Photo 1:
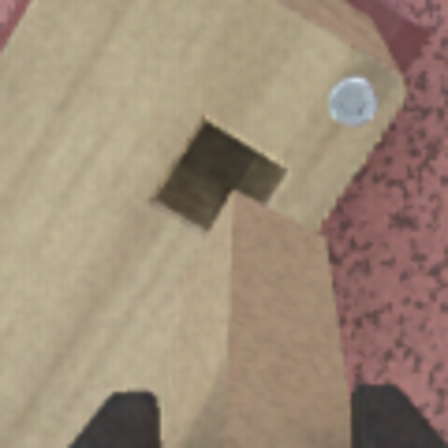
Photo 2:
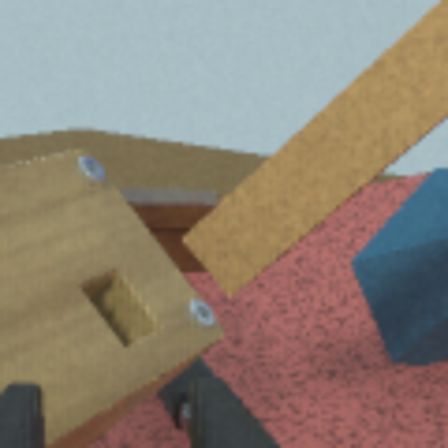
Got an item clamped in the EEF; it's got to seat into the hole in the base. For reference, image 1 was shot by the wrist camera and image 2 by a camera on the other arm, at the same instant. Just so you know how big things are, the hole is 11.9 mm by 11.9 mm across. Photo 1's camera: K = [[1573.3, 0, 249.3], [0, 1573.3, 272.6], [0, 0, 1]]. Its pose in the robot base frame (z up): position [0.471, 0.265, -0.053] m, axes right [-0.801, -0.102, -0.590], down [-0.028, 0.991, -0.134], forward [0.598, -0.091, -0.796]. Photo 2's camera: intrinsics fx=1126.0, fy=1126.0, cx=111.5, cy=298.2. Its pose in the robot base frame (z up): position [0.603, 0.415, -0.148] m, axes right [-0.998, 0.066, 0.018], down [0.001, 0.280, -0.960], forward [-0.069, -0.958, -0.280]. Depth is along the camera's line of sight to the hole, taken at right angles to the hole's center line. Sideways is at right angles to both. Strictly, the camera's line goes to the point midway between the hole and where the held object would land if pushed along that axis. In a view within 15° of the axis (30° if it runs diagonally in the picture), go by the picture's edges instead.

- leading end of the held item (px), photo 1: [254, 257]
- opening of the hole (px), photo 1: [221, 186]
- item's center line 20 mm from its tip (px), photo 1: [254, 323]
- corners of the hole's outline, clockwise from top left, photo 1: [205, 120], [289, 171], [236, 250], [154, 201]
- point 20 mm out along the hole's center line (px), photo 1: [221, 235]
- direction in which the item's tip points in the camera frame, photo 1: [0.00, -0.33, 0.94]
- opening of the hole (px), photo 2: [122, 307]
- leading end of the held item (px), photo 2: [220, 258]
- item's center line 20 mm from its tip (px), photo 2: [313, 177]
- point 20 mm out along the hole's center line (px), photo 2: [204, 235]
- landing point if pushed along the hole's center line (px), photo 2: [138, 329]
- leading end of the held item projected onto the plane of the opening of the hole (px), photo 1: [251, 206]
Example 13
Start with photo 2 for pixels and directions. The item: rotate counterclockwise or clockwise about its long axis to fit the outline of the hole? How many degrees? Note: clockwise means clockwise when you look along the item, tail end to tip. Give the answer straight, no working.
4° clockwise
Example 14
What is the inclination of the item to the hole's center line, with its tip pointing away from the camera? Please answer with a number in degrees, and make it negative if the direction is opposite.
1
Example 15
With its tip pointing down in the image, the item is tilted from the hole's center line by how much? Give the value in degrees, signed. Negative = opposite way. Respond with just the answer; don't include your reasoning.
1
